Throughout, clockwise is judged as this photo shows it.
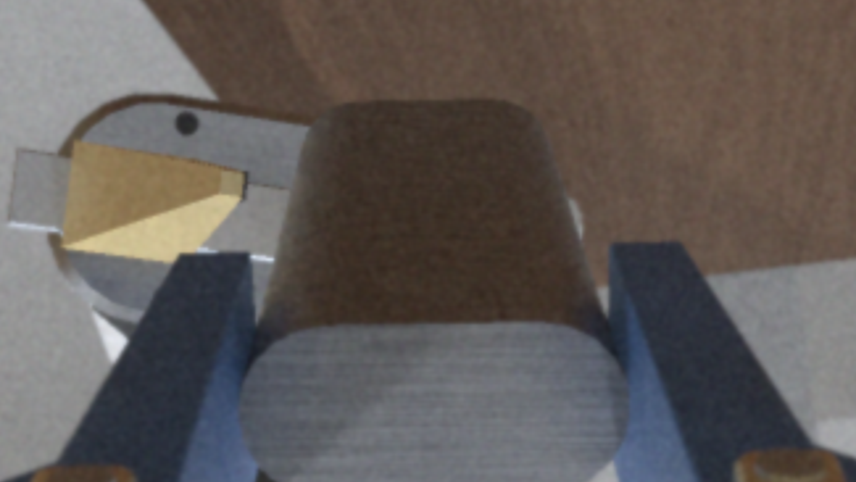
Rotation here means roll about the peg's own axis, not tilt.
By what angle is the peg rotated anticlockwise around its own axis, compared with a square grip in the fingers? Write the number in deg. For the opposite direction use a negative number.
0
